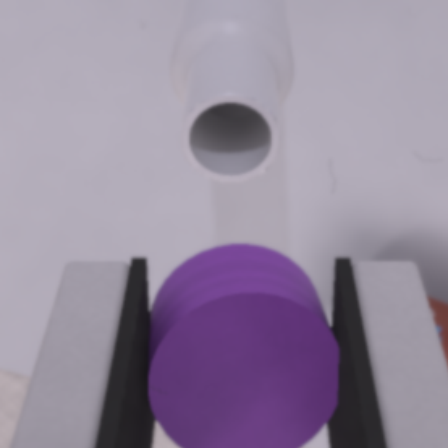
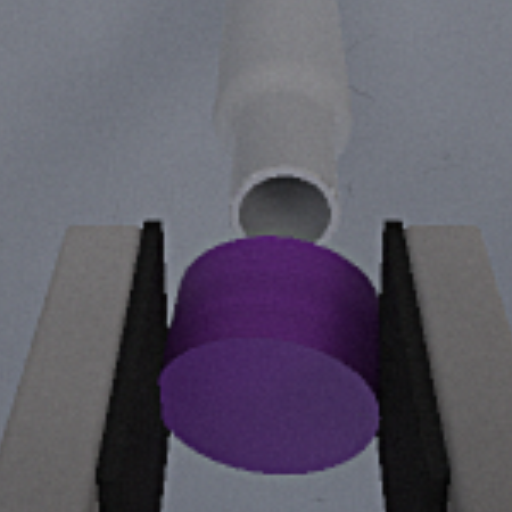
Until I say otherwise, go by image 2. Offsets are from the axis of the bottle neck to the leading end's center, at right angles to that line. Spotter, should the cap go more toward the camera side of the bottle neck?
No

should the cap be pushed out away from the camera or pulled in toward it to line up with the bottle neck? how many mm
pushed out away from the camera, 8.8 mm

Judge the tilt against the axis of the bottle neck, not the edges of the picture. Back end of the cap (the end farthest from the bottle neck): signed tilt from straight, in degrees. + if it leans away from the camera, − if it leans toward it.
10°

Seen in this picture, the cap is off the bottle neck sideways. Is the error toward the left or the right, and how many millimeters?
Toward the left, 0.7 mm

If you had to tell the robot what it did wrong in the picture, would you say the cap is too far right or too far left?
I'd say it's too far left.

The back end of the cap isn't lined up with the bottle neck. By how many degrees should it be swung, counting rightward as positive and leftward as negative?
+6°
